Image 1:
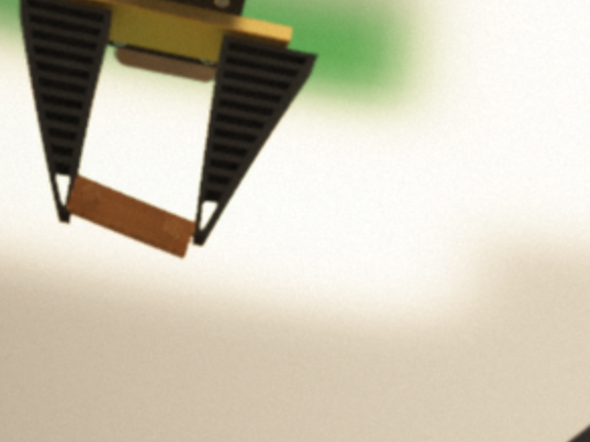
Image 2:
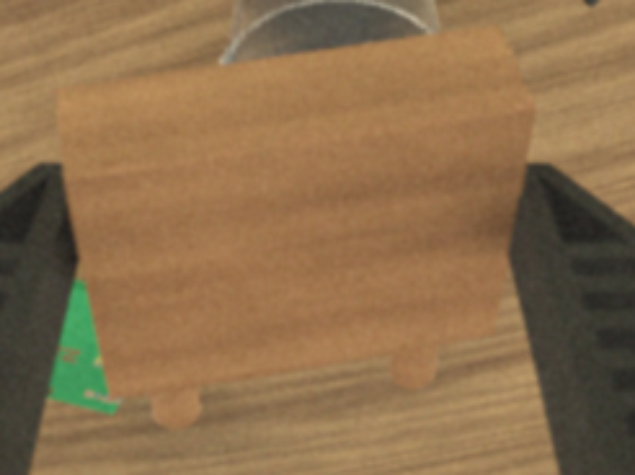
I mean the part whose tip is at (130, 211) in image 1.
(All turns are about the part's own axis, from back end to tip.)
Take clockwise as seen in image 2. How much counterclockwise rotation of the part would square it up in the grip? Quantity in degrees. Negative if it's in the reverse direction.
-11
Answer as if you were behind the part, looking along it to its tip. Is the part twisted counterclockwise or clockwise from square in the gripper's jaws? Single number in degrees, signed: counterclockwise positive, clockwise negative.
11
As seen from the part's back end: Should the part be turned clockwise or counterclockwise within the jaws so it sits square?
Clockwise
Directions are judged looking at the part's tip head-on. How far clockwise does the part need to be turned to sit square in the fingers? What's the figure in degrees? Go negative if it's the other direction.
-11
